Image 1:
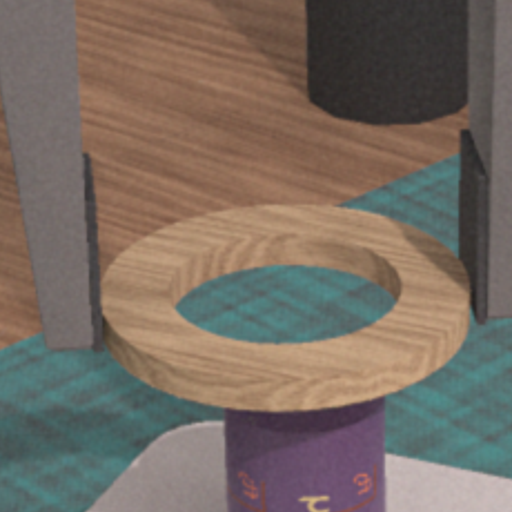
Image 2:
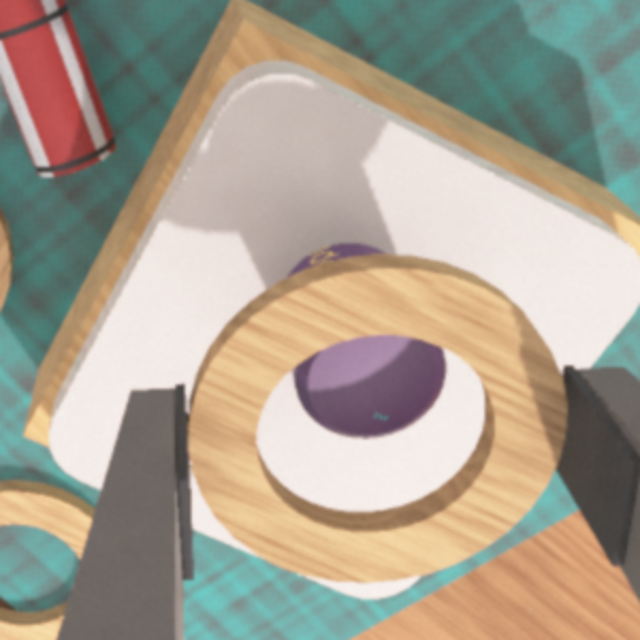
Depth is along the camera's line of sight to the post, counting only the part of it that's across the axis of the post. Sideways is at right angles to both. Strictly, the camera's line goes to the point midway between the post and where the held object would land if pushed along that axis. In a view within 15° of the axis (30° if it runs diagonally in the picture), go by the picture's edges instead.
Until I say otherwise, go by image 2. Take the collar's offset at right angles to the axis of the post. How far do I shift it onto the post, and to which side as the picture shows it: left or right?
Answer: 2 mm to the right
